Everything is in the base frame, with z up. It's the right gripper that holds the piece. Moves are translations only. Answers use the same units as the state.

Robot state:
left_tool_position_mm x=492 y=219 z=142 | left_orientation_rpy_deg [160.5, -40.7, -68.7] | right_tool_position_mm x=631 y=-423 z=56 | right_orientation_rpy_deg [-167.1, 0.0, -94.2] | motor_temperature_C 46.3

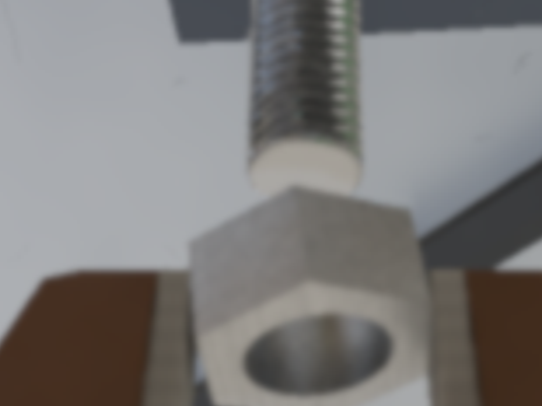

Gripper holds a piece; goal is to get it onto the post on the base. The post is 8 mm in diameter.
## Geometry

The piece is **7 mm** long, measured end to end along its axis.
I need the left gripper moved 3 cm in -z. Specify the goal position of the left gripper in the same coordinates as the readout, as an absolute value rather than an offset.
x=492 y=219 z=112
